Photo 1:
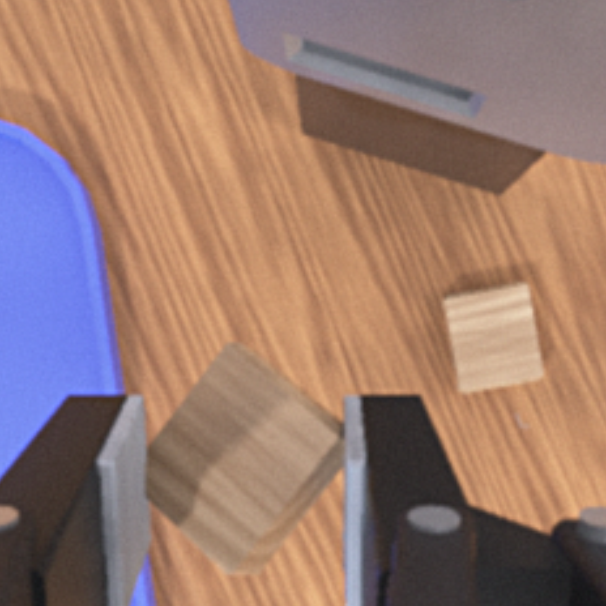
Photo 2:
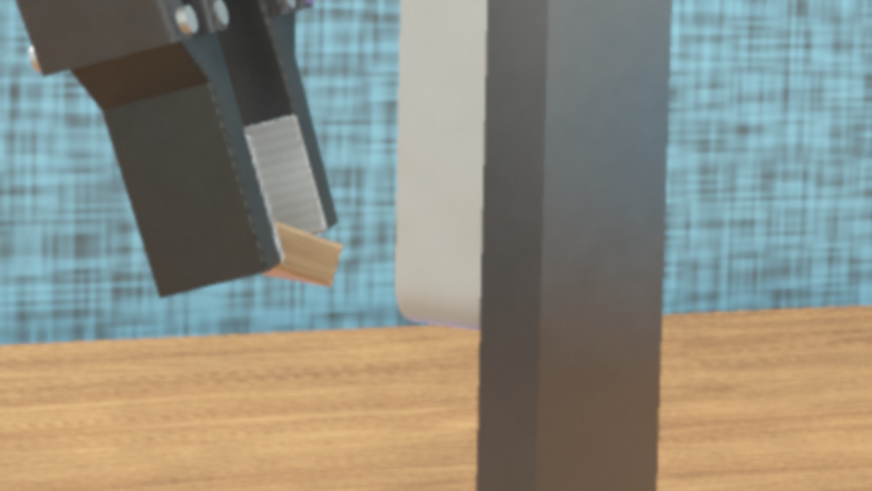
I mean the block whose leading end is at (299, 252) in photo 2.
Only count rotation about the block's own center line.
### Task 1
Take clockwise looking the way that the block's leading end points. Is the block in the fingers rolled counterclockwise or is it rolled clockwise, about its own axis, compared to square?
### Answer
counterclockwise
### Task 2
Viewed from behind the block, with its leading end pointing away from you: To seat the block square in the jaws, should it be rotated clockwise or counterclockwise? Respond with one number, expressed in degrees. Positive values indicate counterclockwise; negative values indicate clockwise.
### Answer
-26
